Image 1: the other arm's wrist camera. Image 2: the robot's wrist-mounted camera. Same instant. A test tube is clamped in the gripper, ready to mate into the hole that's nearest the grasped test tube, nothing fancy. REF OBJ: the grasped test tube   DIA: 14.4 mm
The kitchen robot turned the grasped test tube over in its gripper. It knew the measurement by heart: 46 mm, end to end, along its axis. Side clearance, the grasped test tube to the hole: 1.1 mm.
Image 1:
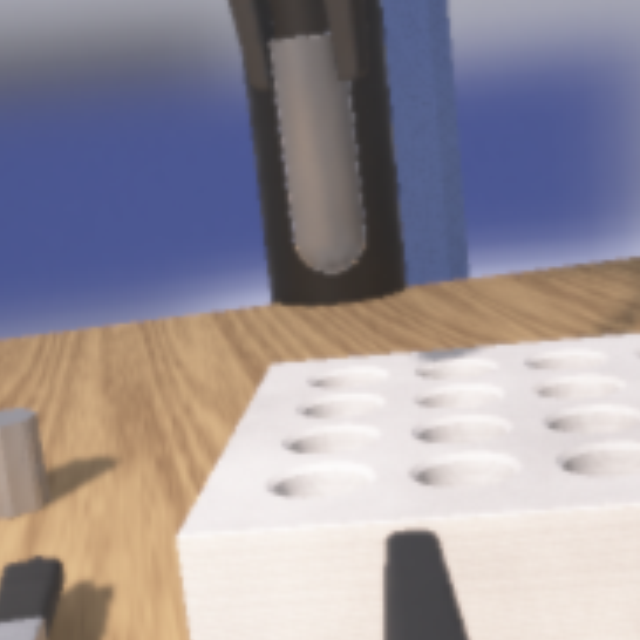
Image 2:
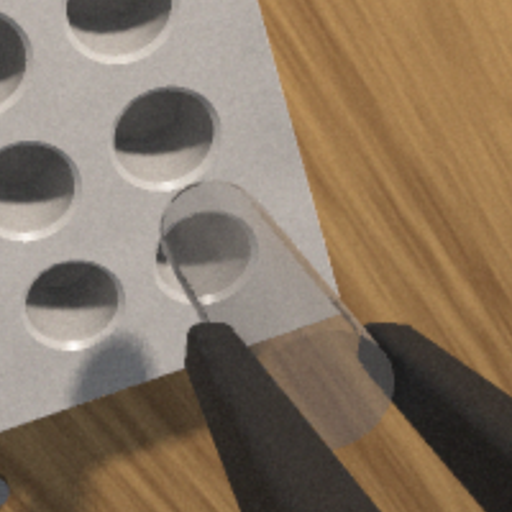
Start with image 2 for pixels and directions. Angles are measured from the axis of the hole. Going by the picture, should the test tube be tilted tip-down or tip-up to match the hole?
tip-up
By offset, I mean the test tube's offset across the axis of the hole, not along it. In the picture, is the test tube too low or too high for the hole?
It's too high in the picture.
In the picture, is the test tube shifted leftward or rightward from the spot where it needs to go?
It's shifted leftward.
